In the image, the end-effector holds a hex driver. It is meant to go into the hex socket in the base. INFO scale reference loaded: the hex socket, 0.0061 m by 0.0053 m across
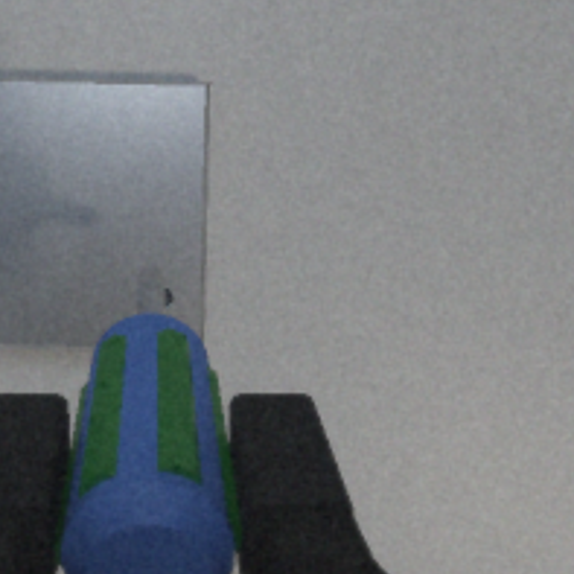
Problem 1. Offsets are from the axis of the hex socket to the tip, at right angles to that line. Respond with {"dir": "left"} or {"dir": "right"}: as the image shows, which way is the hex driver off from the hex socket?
{"dir": "left"}
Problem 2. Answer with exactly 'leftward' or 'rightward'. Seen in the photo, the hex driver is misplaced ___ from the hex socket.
leftward
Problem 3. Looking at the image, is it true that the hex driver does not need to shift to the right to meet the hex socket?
No
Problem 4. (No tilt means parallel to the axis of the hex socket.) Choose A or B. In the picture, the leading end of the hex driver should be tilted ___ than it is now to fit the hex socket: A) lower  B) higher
A
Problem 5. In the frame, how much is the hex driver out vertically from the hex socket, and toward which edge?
7 mm, toward the top edge
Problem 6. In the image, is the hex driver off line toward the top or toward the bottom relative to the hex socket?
Toward the top
